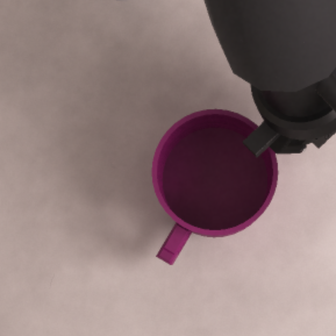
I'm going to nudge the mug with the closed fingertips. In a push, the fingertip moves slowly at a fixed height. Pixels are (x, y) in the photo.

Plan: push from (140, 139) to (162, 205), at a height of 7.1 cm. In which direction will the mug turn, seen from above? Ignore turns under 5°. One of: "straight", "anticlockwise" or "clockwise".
anticlockwise
